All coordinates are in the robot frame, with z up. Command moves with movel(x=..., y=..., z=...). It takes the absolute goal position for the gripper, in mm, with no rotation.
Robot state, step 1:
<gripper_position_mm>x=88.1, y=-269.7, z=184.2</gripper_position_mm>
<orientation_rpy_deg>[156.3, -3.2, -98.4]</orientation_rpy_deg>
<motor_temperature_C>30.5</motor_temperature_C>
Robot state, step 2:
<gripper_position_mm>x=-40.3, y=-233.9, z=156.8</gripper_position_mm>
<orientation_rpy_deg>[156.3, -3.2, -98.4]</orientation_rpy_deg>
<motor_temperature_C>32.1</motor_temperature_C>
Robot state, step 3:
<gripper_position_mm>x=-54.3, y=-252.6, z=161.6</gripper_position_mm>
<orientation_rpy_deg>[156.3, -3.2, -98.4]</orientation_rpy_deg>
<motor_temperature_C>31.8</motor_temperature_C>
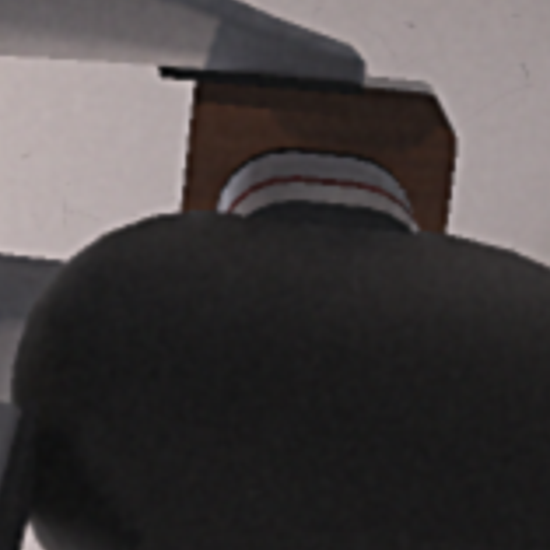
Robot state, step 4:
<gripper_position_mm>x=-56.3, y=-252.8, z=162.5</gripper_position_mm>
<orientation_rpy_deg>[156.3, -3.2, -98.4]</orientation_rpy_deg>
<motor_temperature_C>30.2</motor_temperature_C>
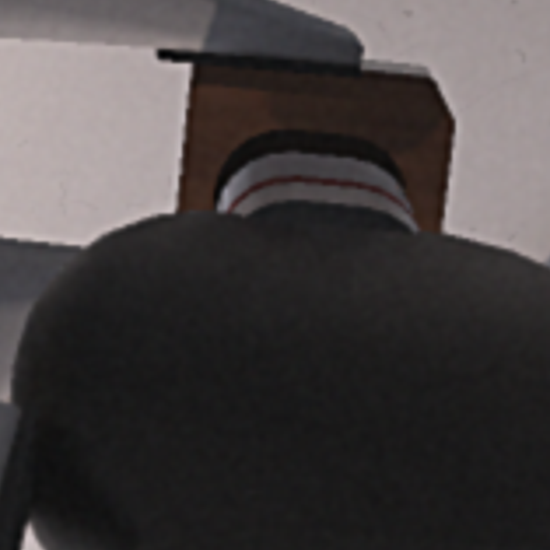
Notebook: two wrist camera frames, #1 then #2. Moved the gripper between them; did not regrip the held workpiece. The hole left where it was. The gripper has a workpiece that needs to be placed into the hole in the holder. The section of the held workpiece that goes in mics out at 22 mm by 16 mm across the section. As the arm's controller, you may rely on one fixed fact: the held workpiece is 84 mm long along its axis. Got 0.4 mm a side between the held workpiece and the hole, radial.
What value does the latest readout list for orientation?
[156.3, -3.2, -98.4]
